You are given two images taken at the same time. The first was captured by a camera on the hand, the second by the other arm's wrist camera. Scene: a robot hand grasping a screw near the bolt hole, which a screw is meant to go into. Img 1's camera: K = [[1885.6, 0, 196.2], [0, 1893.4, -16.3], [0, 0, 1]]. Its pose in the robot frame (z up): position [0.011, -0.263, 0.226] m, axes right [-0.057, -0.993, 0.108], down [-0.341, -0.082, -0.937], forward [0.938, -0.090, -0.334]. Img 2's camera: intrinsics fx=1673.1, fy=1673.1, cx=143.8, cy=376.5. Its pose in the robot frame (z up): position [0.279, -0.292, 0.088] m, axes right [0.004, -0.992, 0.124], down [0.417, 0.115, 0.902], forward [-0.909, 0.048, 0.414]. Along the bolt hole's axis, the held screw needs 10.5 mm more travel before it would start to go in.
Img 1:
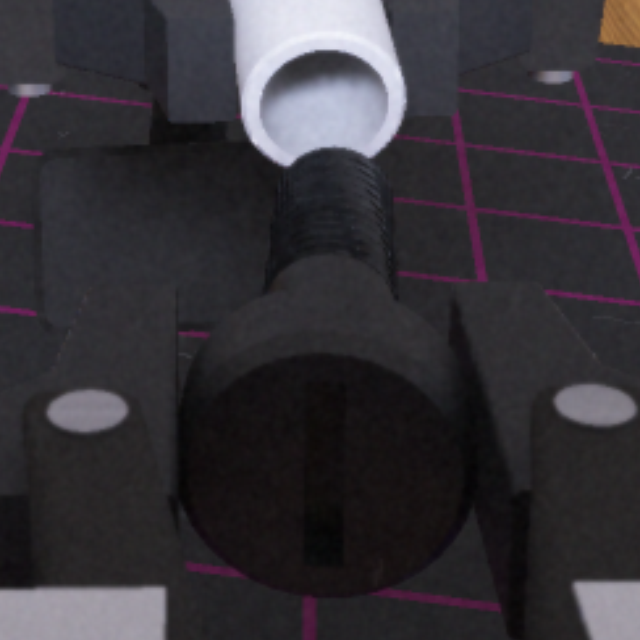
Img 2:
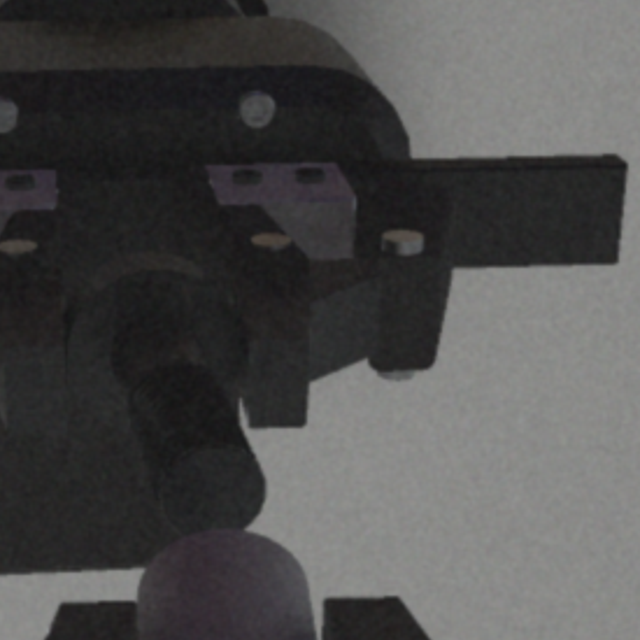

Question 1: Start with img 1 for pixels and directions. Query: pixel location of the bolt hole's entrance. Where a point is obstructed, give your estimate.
[324, 106]
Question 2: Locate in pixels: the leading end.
[334, 199]
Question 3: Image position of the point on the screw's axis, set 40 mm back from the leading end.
[324, 466]
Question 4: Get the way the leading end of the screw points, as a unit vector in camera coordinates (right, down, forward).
[0.08, -0.31, 0.95]
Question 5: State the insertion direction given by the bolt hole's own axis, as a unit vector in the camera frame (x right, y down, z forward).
[-0.04, -0.46, 0.89]
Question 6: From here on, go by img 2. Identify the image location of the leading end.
[213, 495]
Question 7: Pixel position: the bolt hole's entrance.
[222, 594]
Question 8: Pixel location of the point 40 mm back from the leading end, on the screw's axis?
[147, 334]
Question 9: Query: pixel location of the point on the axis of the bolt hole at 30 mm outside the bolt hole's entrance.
[204, 399]
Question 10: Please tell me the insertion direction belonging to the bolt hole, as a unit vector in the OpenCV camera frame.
[0.02, 0.53, -0.85]
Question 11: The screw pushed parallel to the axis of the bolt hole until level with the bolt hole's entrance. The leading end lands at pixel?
[220, 570]
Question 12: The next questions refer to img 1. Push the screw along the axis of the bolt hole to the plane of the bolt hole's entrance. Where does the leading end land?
[321, 131]
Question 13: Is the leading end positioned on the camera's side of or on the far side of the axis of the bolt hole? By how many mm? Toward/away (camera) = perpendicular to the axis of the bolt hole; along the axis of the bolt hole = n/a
far side, 2 mm
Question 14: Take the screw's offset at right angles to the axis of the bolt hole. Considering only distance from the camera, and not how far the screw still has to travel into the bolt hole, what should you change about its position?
Move it closer to the camera
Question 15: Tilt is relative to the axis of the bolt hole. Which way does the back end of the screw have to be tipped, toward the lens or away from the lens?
Away from the lens
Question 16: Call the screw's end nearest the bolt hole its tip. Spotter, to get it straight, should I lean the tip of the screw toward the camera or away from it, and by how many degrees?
Toward the camera, 11°
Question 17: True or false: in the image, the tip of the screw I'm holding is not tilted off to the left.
True
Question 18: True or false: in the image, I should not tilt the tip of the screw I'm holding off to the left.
False
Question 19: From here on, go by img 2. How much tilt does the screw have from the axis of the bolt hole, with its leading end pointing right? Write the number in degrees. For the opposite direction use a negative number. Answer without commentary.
+8
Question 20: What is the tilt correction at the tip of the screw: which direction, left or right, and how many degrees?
Left, 8°
